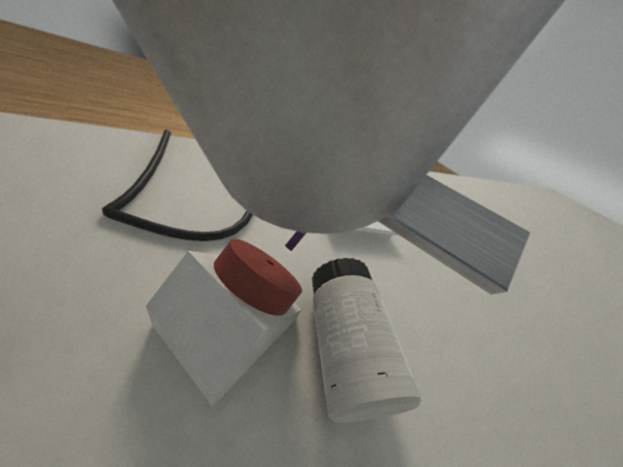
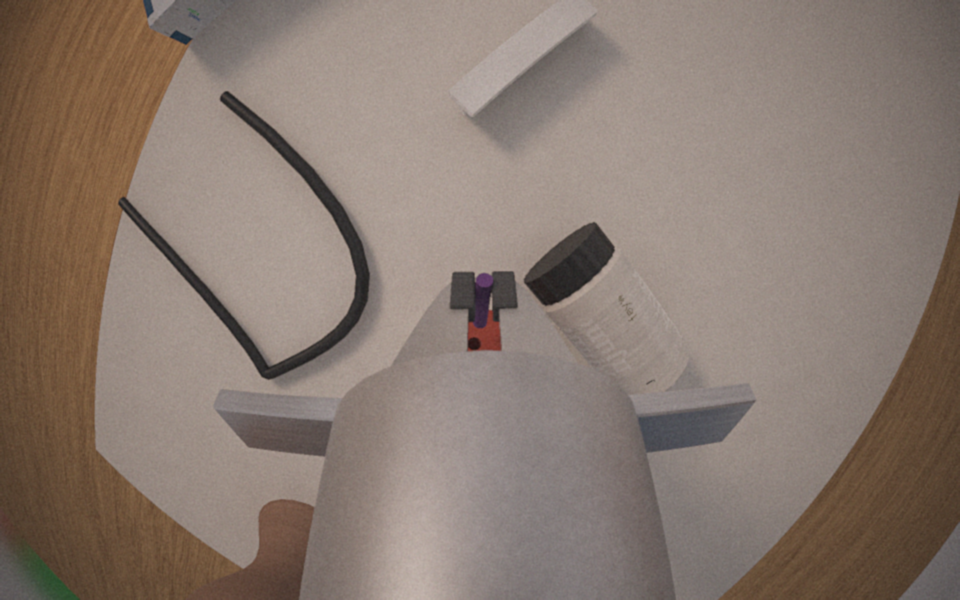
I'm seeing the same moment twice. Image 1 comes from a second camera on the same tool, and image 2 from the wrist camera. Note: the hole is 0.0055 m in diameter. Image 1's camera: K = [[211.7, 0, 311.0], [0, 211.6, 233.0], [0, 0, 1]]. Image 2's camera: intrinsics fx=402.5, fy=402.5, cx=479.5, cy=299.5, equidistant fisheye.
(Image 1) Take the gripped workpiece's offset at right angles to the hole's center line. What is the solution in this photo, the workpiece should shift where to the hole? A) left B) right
A

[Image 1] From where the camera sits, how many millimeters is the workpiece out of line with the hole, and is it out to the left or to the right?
2.9 mm, to the right

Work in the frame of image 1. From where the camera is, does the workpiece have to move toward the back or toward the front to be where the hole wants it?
front

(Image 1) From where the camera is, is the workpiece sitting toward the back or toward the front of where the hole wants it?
back
